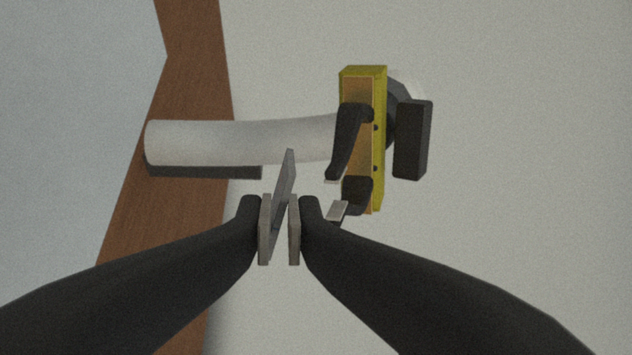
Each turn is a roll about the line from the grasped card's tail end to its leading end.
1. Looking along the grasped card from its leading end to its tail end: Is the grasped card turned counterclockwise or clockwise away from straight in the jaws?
Counterclockwise
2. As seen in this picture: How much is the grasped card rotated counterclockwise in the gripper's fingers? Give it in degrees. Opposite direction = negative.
-14.7
